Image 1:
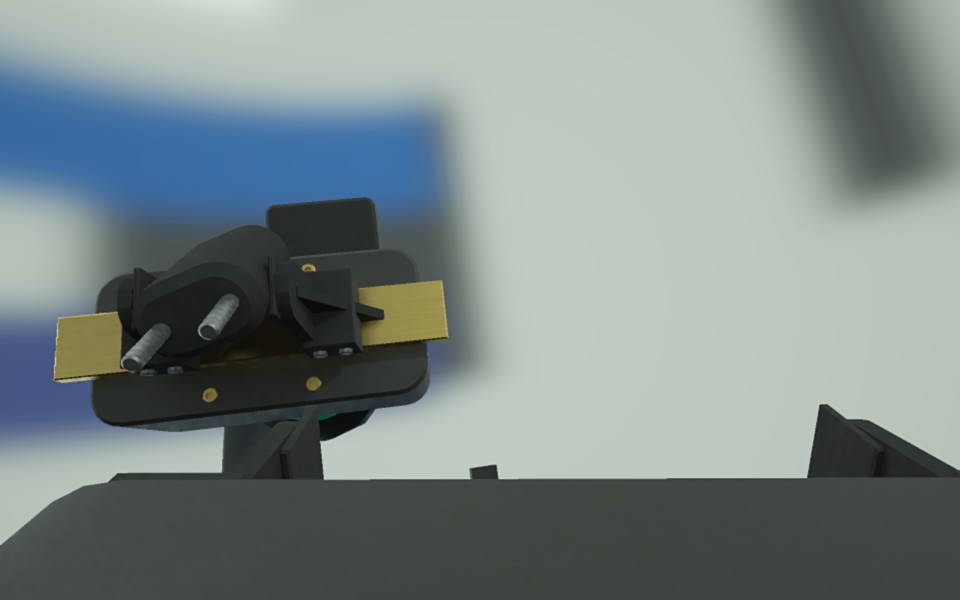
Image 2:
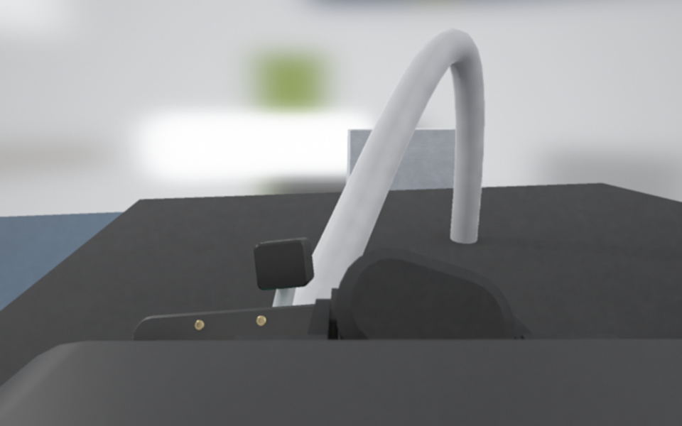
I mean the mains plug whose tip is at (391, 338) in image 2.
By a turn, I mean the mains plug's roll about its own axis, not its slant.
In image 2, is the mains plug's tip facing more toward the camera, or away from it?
Away

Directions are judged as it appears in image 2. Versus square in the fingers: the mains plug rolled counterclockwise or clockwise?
Clockwise

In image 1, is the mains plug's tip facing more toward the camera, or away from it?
Toward
